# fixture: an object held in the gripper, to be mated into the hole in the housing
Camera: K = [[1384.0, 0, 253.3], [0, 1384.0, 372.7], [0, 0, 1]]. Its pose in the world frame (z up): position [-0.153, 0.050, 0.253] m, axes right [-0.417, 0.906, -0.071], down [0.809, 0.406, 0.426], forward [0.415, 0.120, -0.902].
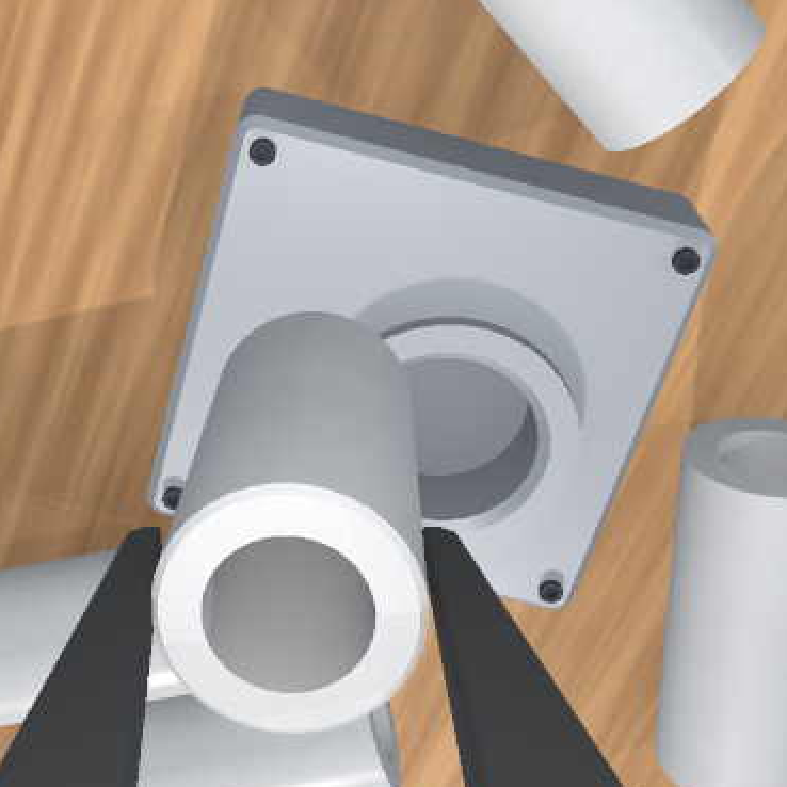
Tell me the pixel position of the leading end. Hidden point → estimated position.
[313, 405]

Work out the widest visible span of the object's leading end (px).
194 px

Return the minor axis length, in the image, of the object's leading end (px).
182 px

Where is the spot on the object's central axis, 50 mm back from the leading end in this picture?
[298, 531]

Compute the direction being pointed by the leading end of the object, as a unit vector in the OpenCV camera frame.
[0.08, -0.31, 0.95]

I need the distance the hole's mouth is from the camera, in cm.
25.9 cm

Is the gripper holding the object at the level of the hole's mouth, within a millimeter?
no

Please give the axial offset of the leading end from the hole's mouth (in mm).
23 mm

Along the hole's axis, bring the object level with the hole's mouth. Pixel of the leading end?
[317, 347]

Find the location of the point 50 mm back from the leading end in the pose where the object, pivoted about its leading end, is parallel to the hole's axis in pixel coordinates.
[301, 573]

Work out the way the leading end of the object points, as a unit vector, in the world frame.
[0.11, 0.06, -0.99]

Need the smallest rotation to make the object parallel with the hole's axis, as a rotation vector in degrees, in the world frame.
[-4, 6, 0]

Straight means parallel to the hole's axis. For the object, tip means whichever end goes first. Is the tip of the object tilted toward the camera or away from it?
away

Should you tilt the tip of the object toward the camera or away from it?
toward

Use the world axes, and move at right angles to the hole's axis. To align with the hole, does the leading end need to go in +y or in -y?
+y

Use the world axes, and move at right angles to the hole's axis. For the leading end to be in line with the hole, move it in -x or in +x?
+x

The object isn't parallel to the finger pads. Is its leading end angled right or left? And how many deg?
right, 5°

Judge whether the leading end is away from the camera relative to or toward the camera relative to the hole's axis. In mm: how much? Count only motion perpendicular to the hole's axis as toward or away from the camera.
toward, 21 mm

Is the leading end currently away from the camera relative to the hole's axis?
no

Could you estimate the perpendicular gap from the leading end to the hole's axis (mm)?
31 mm
